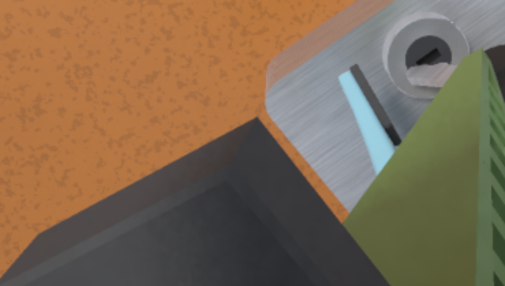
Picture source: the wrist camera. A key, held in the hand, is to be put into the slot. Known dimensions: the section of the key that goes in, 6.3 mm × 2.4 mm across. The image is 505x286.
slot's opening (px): [428, 58]
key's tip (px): [410, 72]
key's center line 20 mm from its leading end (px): [458, 75]
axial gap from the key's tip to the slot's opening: 0.6 mm
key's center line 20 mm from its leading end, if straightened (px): [427, 97]
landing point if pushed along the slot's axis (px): [410, 72]
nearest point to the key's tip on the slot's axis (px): [429, 59]
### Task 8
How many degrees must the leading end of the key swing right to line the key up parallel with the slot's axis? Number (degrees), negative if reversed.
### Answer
+23
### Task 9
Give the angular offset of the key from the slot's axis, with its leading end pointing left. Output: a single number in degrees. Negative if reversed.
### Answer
+23
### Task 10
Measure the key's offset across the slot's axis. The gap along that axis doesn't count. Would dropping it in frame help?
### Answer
No
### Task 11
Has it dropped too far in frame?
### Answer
Yes
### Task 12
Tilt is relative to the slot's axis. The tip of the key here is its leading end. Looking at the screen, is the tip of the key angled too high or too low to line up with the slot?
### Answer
Too low
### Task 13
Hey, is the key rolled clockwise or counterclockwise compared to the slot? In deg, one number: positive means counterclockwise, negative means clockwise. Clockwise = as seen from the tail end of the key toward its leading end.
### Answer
-2
